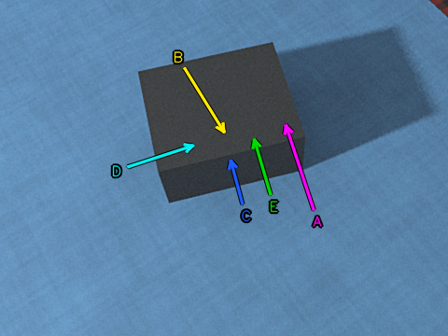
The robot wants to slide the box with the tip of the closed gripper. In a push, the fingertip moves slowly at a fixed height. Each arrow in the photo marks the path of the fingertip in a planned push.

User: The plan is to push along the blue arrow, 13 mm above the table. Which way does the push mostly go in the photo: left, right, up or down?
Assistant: up

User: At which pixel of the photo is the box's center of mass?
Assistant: (221, 121)

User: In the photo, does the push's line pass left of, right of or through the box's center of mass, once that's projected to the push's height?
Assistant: Through it

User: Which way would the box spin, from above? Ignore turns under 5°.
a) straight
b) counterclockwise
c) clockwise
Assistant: a
